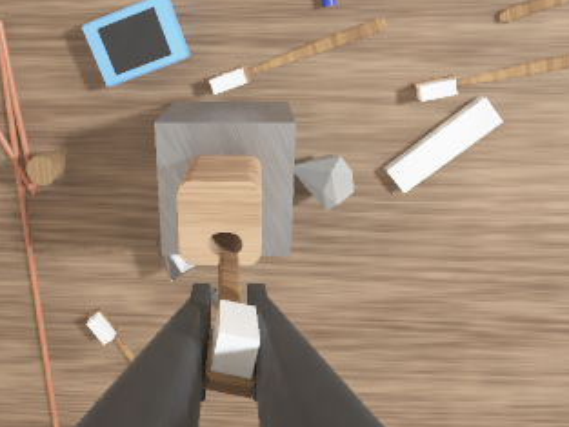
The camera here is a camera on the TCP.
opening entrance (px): (225, 244)
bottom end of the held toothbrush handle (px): (228, 254)
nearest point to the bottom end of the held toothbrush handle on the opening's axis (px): (222, 266)
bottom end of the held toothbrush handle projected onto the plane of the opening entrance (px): (231, 232)

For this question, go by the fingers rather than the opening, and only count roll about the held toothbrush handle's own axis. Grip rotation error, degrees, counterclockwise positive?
-13°

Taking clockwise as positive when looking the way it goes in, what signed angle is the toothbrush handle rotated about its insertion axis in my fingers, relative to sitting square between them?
13°

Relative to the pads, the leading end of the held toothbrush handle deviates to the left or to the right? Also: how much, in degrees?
0°

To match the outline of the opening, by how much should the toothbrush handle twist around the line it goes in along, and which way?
Anticlockwise, 13°.

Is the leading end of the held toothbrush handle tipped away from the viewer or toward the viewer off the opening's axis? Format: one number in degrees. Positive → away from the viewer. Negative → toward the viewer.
10

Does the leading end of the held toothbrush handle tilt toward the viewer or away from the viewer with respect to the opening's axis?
away

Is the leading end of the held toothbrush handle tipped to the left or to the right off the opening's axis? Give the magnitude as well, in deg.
left, 2°

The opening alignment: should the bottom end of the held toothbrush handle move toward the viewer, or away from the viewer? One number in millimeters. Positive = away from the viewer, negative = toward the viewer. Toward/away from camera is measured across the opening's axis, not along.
6.3
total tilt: 11°
